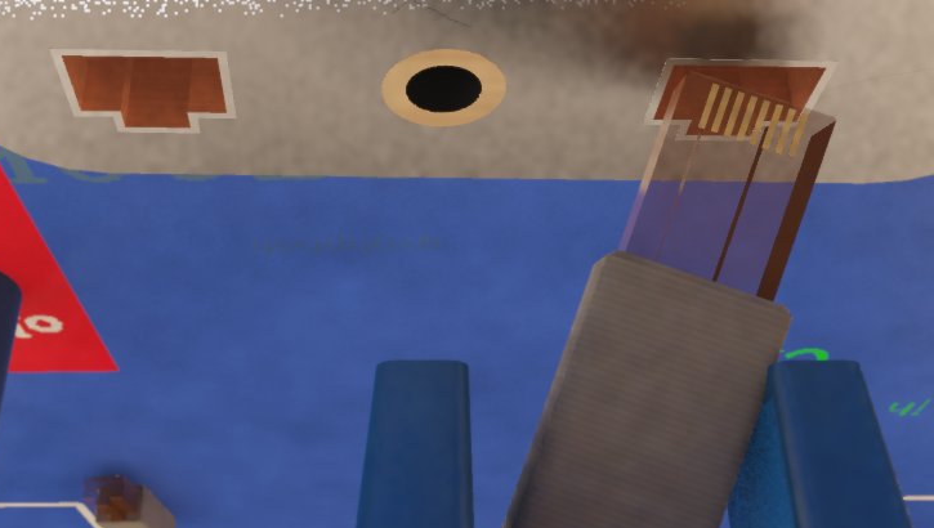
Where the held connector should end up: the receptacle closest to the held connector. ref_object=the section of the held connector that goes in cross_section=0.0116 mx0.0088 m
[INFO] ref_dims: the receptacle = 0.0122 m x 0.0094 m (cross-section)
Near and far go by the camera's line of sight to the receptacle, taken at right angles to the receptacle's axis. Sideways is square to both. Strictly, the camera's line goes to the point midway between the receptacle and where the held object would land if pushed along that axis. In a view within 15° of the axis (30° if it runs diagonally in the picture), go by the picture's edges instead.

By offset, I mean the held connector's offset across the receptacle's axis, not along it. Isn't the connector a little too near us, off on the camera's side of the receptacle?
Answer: Yes
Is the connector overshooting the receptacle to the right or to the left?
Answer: right
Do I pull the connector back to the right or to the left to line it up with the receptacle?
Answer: left
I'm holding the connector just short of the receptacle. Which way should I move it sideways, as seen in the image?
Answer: Left.
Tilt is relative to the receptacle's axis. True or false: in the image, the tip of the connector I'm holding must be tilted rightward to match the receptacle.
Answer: False
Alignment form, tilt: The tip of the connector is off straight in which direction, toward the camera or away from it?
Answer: The tip is off straight by 18° toward the camera.
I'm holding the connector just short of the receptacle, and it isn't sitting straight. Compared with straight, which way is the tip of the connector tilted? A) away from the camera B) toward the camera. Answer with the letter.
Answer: B
